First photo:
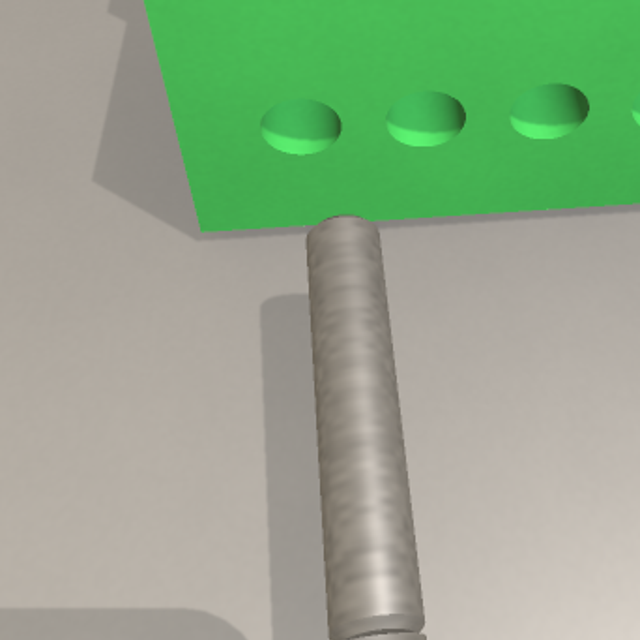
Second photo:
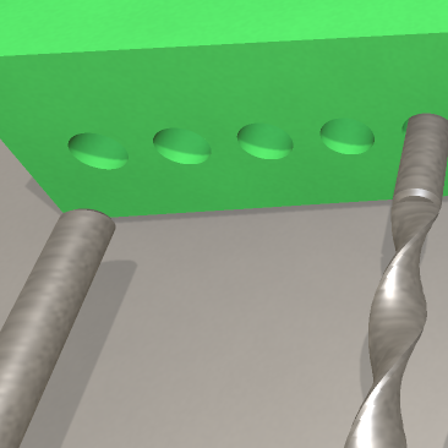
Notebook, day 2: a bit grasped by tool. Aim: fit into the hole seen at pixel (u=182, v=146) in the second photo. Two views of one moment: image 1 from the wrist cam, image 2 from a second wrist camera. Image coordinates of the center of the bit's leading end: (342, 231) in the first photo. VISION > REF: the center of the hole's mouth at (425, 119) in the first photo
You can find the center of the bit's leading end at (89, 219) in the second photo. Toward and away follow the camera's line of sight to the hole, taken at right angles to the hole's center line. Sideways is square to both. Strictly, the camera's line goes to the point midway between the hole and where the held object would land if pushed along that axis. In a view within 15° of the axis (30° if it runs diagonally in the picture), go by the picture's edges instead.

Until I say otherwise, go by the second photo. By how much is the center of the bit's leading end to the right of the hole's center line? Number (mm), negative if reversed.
-5

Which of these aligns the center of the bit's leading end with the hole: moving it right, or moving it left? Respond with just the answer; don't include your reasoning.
right

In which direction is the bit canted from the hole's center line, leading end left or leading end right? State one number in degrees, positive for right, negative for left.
-5.0

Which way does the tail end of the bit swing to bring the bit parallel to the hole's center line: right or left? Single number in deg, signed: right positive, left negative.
-5.0

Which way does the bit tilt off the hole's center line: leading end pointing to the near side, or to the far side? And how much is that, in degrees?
0.8 deg to the near side

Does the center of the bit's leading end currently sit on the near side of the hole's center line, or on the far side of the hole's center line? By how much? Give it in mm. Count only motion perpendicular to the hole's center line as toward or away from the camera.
6 mm to the far side

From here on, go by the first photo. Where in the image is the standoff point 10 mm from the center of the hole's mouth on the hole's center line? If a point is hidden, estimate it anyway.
(434, 204)

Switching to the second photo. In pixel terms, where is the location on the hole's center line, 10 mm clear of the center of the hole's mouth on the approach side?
(152, 201)

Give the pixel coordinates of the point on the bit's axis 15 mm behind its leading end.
(37, 329)

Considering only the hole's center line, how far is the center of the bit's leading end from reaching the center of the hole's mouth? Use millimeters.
11 mm

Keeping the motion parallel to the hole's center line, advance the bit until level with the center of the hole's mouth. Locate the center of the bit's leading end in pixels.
(128, 155)

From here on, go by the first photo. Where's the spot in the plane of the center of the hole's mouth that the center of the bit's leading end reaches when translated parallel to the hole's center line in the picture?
(340, 133)

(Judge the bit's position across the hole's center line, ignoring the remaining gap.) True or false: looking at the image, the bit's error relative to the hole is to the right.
False
